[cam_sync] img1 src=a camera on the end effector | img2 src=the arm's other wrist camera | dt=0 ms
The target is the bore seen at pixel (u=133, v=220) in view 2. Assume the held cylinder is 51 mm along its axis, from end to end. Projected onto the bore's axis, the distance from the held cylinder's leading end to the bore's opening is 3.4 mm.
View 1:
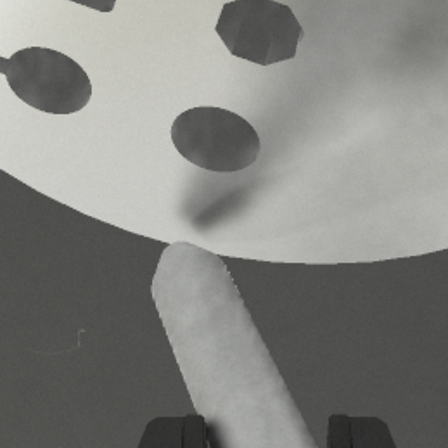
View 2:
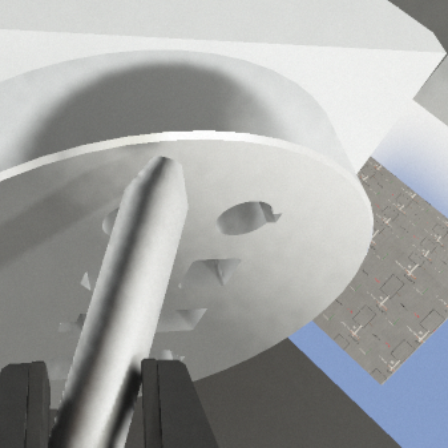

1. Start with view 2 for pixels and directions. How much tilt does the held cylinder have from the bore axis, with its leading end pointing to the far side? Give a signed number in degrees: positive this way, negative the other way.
-14

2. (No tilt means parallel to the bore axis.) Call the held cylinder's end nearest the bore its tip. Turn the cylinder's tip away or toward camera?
away

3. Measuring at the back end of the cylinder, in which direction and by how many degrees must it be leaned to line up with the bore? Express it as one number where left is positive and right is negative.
-30°

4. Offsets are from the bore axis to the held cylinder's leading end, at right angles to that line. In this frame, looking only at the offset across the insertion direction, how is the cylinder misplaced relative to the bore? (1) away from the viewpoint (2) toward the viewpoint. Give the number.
2

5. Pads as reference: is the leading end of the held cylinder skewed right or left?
Right
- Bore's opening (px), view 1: [215, 140]
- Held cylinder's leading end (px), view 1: [178, 257]
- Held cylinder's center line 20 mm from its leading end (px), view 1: [216, 341]
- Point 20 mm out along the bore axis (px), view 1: [179, 256]
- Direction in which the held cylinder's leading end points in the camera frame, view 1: [-0.31, -0.35, 0.88]
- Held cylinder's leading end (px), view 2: [166, 162]
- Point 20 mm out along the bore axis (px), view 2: [158, 316]
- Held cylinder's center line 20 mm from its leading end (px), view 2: [134, 276]
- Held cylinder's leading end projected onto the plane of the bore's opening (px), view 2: [162, 147]
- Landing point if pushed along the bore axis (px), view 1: [183, 239]
